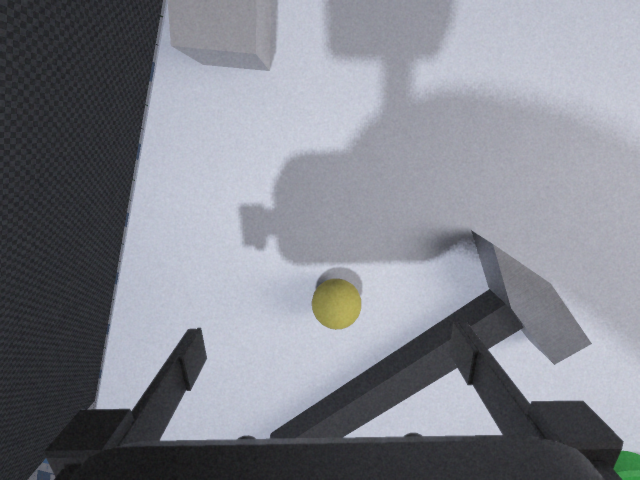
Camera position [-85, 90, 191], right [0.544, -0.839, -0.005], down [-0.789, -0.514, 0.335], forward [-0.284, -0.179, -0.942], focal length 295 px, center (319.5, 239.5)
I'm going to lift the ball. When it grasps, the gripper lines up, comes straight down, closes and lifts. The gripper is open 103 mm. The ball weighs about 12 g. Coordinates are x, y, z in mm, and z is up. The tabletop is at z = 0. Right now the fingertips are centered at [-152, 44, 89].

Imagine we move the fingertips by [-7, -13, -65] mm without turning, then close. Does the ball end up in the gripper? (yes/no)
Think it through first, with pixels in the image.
Open fingertips: [255, 293] and [416, 289]
Their height above the table: 24 mm
Way in: clear.
The fingers overlap it by 9 mm from their tips.
They meet a corner or a slope.
That's too steep for friction to hold.
Answer: no
